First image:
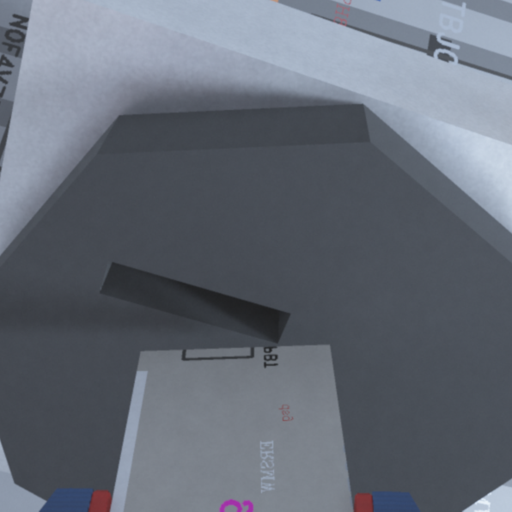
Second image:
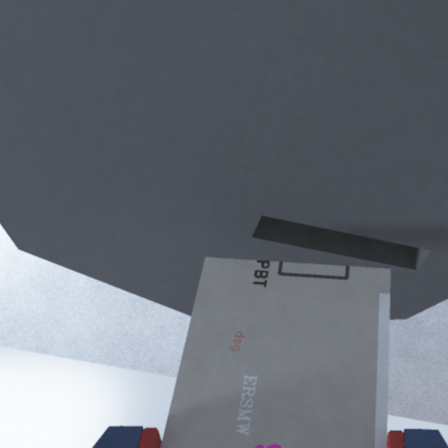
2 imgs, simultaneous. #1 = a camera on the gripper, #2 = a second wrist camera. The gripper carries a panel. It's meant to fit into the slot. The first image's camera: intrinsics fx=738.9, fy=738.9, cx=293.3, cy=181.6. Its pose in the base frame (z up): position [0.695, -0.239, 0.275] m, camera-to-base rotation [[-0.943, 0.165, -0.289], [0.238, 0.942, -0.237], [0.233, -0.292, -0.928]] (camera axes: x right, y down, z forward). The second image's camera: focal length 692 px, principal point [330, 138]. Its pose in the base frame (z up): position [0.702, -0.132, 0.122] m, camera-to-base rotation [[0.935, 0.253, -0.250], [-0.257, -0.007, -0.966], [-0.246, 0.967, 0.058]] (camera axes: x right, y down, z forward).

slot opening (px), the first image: [195, 303]
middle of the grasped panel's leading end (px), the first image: [236, 360]
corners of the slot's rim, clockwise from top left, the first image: [108, 260], [291, 313], [277, 343], [99, 293]
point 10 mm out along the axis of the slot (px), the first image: [187, 341]
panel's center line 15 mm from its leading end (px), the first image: [234, 430]
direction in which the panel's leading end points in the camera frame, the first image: [-0.05, -0.48, 0.88]
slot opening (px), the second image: [342, 244]
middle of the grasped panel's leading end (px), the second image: [298, 270]
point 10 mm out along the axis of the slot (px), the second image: [342, 293]
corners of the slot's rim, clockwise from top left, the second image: [261, 215], [432, 250], [416, 270], [251, 237]
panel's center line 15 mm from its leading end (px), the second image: [287, 355]
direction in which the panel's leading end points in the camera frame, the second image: [0.08, -0.73, 0.68]
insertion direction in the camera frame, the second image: [0.01, -0.74, 0.67]
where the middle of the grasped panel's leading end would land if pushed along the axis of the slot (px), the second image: [300, 228]
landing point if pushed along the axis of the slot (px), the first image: [240, 326]

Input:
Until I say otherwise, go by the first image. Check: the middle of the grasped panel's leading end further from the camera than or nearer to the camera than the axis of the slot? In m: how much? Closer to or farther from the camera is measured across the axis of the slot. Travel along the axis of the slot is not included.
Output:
0.0035 m further

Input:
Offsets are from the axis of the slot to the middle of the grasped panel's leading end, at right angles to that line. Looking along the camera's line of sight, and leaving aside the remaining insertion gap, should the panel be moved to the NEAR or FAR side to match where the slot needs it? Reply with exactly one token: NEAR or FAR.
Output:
NEAR

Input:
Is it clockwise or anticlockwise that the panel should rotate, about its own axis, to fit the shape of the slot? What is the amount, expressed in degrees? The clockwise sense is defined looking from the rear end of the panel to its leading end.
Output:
19° clockwise

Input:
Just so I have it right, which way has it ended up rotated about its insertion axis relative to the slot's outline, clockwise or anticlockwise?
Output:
Anticlockwise

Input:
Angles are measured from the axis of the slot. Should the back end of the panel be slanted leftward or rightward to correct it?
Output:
It should be slanted leftward.

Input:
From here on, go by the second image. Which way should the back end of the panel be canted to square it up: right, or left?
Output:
It should be canted right.

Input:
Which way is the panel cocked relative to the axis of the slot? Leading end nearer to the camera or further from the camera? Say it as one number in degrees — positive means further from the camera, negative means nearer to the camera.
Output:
1
